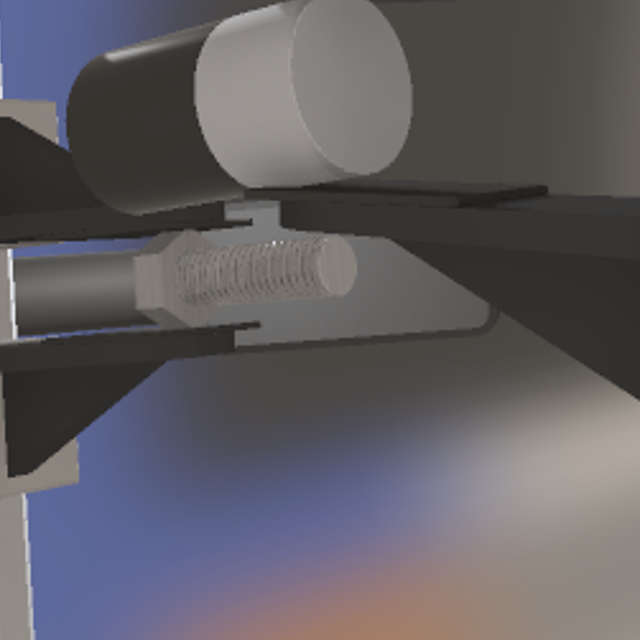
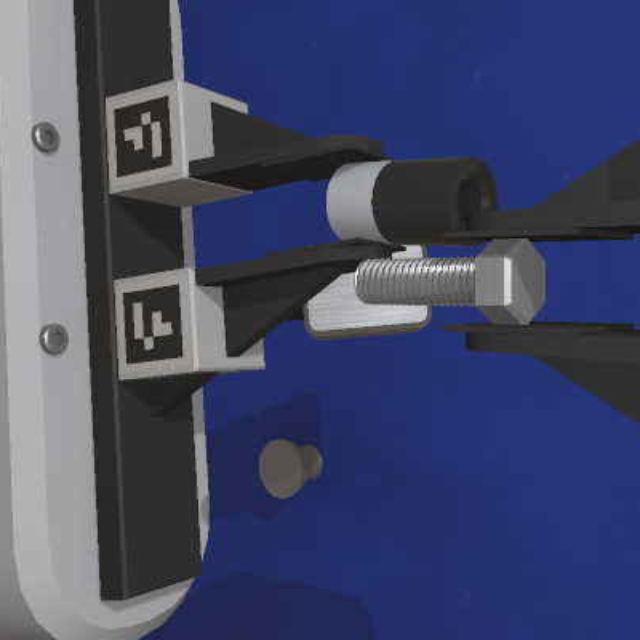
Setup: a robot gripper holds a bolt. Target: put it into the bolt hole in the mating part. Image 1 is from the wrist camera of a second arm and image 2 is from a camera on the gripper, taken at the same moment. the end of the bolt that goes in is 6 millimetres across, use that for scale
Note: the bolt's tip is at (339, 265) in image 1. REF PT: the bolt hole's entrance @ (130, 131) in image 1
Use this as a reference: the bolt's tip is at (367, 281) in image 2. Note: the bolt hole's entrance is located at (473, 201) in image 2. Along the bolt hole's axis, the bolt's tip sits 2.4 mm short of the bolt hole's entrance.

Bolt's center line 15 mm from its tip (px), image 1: (223, 275)
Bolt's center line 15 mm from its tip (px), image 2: (466, 281)
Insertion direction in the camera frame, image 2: [-0.84, -0.02, 0.55]
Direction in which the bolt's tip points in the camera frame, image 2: [-0.85, 0.01, 0.53]
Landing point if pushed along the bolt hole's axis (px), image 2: (353, 281)
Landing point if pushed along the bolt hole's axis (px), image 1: (358, 263)
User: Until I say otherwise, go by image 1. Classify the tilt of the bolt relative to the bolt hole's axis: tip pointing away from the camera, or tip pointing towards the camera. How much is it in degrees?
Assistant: 1° away
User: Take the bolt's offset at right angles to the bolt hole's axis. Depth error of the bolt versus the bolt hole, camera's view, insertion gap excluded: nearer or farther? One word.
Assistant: farther
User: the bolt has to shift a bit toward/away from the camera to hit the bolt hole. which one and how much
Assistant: toward, 26.1 mm
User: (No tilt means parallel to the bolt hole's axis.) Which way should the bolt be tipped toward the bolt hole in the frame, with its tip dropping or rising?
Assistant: rising
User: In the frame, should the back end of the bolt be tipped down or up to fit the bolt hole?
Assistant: down
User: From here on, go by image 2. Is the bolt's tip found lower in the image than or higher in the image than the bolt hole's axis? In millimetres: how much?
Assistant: 11.2 mm lower
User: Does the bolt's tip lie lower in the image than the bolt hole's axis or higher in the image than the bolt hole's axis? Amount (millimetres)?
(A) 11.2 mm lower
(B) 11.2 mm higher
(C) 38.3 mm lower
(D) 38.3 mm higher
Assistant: A
